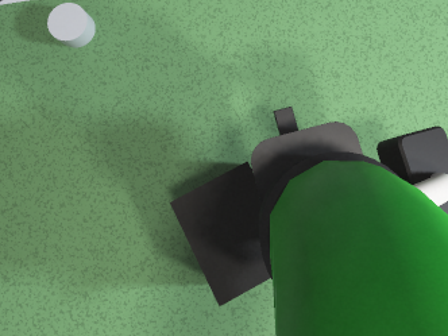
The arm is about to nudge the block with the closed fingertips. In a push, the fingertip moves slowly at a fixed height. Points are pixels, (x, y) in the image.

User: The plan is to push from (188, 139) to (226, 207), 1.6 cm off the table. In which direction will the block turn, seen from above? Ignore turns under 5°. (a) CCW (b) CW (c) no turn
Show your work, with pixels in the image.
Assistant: In the image, it goes mostly down.
The center of mass is at (235, 226).
The push's line passes through the center of mass.
Pushing down, through the center of mass, slides it with almost no turn.
Answer: c
